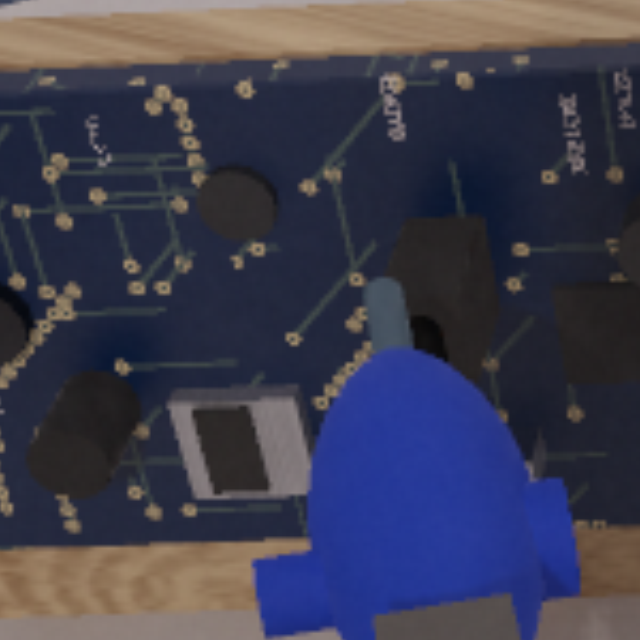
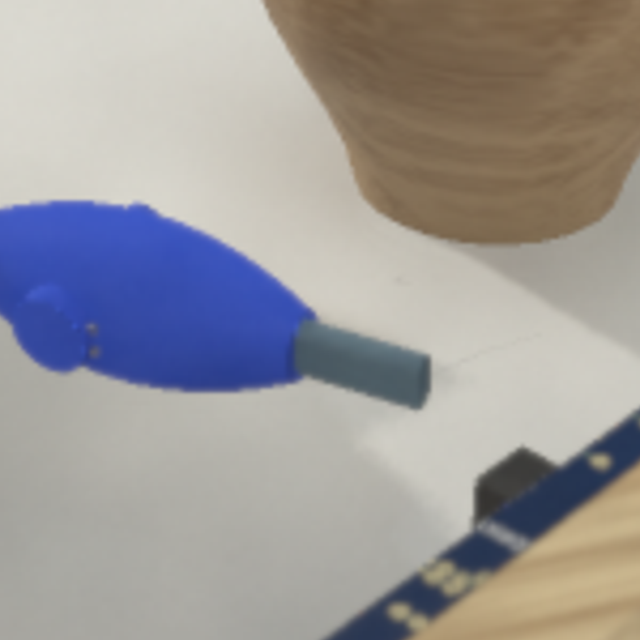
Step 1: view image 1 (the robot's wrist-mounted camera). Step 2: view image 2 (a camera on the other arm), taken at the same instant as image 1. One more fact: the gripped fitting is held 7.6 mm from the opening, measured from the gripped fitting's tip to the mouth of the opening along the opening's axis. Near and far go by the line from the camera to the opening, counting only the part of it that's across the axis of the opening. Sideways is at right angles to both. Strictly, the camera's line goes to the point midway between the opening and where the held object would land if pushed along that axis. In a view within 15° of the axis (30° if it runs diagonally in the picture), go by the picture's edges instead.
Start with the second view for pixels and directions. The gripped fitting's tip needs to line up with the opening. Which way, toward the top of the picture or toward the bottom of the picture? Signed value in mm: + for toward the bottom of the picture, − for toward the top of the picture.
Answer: +5
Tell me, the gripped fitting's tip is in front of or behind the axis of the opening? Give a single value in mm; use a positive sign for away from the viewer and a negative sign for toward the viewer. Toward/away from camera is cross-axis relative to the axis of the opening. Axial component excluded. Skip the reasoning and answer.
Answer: -5
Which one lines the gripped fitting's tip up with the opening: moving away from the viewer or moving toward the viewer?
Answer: away
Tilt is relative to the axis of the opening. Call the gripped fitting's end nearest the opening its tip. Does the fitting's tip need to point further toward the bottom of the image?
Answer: Yes
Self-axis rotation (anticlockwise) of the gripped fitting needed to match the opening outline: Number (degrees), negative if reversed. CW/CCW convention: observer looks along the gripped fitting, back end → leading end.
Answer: +3
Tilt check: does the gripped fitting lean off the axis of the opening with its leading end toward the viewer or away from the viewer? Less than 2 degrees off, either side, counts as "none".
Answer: away
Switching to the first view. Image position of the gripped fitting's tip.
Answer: (385, 309)
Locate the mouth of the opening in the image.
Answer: (425, 347)
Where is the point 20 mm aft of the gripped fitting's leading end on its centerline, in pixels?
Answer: (415, 472)
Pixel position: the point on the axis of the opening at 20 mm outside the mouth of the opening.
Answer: (368, 514)
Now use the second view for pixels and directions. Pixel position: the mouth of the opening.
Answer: (496, 503)
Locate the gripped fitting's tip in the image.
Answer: (424, 383)
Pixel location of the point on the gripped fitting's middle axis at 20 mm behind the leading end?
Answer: (195, 314)
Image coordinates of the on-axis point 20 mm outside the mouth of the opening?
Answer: (305, 398)
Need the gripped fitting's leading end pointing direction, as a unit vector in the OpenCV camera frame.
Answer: [0.90, 0.28, -0.33]
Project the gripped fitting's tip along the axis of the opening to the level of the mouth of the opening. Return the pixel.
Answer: (502, 424)
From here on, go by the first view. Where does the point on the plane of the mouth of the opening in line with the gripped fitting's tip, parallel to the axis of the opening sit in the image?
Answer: (407, 251)
